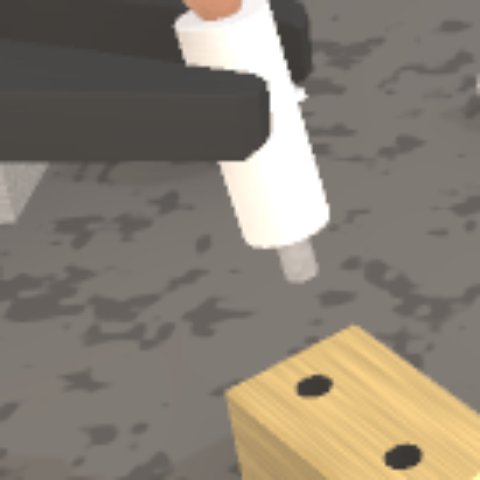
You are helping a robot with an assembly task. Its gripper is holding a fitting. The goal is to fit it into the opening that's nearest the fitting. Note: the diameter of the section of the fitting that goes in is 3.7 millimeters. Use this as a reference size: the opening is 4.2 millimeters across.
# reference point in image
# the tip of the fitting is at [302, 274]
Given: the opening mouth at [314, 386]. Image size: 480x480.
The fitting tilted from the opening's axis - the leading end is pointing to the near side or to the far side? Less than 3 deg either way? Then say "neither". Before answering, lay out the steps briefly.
If it were straight, the fitting would be seen about 57° from end-on
It's seen about 65° from end-on
Its back end leans 65 - 57 = 8° to the far side, so its leading end points to the near side
Final answer: near side
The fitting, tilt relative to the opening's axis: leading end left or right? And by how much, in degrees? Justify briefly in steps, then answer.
Leading end at [302, 274]
30 mm back along its center line: [227, 34]
If it were straight, that would be at [263, 41]
The difference has a component of 34.4 px left
At about 9.59 px/mm, that's 34.4 / 9.59 = 3.6 mm
Its back end leans asin(3.6 / 30) = 7° that way, so its leading end points right
Final answer: 7 deg right
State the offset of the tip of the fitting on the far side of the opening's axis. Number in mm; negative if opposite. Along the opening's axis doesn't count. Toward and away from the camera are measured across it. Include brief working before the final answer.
Leading end at [302, 274], opening at [314, 386]
Gap along the axis ≈ 15.1 mm
Pushed straight in, it lands at [320, 380]
Its miss has a component of 4.4 px to the far side
Scale that way ≈ 5.14 px/mm
Offset = 4.4 / 5.14 = 0.9 mm
Final answer: 0.9
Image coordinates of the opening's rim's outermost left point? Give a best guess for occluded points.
[296, 390]
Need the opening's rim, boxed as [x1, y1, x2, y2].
[296, 375, 331, 397]
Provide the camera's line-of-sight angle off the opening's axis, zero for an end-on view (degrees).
53
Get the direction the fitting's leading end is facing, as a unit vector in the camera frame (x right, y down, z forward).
[0.19, 0.91, 0.37]
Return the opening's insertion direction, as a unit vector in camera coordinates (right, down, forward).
[0.04, 0.88, 0.47]
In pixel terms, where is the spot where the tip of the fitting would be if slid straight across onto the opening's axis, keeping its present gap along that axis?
[295, 280]
